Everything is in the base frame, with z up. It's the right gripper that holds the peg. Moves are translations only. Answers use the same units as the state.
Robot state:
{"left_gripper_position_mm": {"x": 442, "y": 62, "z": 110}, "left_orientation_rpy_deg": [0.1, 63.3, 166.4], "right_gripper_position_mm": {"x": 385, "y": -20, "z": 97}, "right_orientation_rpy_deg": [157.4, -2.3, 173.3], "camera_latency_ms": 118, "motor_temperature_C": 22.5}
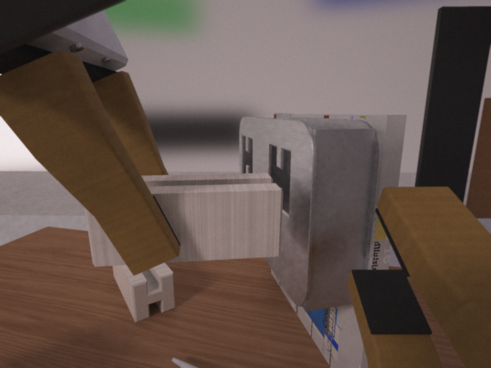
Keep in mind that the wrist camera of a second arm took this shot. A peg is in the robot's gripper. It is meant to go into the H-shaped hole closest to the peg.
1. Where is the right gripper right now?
{"x": 385, "y": -20, "z": 97}
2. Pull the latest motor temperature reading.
22.5 C
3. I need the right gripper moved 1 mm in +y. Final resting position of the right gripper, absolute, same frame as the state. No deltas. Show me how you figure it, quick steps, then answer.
Now at {"x": 385, "y": -20, "z": 97}
Move by {"x": 0, "y": 1, "z": 0}
x: 385 + 0 = 385
y: -20 + 1 = -19
z: 97 + 0 = 97
So: {"x": 385, "y": -19, "z": 97}
